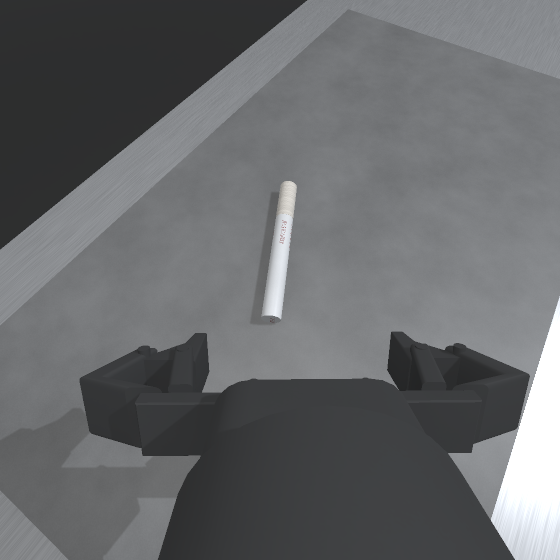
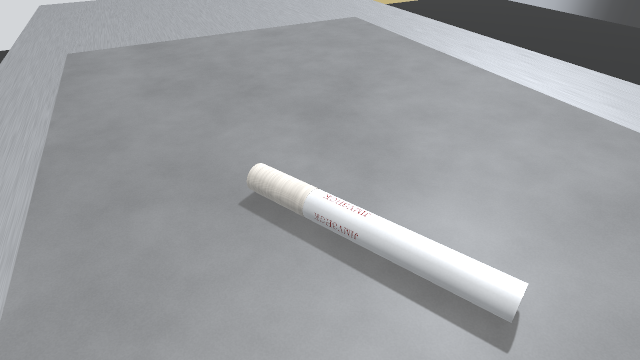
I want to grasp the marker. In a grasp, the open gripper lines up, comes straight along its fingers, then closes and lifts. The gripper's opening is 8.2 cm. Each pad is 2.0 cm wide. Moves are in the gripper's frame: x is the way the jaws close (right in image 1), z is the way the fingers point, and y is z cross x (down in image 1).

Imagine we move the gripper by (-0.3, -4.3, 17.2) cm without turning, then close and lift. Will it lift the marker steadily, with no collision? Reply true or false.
false

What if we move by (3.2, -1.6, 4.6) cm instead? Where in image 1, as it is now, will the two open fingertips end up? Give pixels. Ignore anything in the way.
(278, 286) and (422, 286)

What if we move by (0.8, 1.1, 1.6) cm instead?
(230, 357) and (391, 355)

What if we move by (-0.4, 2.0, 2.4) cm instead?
(212, 363) and (365, 361)

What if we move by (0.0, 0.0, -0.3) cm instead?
(206, 354) and (390, 353)
